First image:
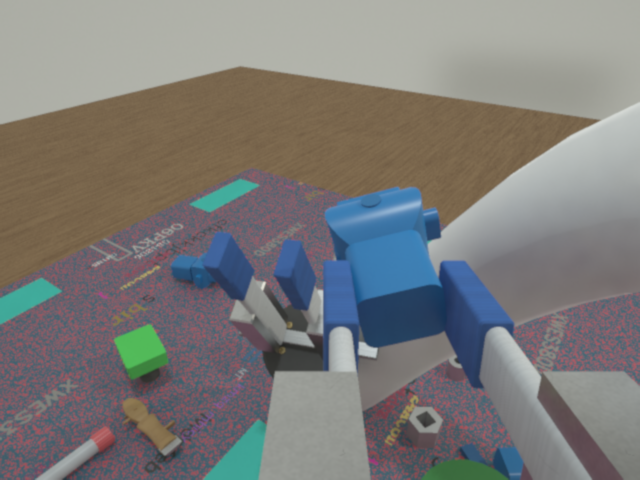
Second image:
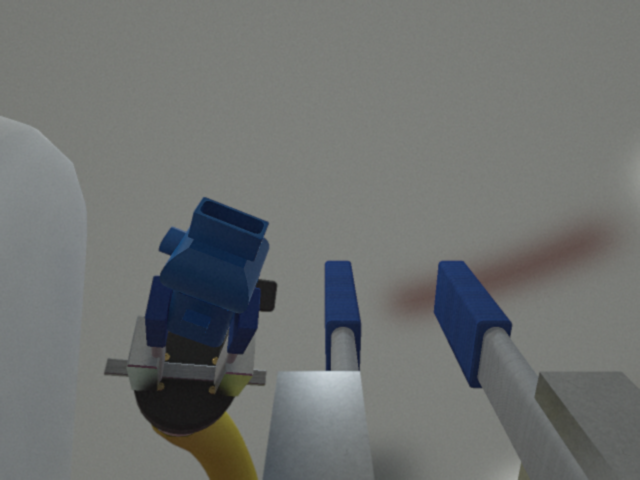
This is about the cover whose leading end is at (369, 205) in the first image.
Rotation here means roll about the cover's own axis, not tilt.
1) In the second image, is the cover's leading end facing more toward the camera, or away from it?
Toward
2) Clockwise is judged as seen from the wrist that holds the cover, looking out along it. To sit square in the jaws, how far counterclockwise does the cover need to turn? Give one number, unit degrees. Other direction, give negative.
-14.5
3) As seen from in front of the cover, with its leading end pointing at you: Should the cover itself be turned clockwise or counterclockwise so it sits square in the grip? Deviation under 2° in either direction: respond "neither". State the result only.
Counterclockwise
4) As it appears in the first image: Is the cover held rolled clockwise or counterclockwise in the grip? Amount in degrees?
Counterclockwise, 14.5°
